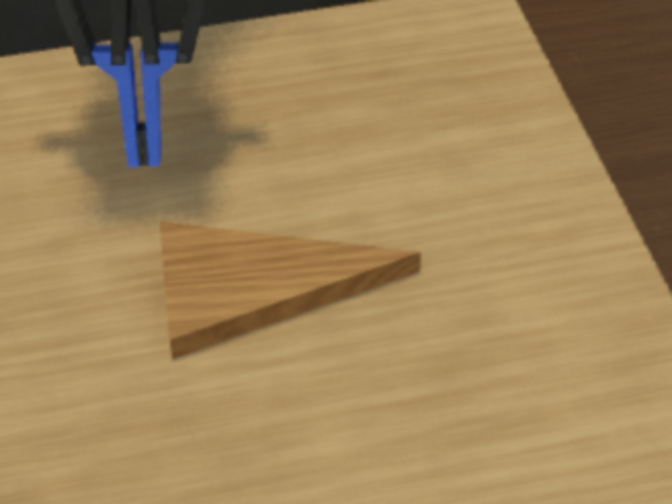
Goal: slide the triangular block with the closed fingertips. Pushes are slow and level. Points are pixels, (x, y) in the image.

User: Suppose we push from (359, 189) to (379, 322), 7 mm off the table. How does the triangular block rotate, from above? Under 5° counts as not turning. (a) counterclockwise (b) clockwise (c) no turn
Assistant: b
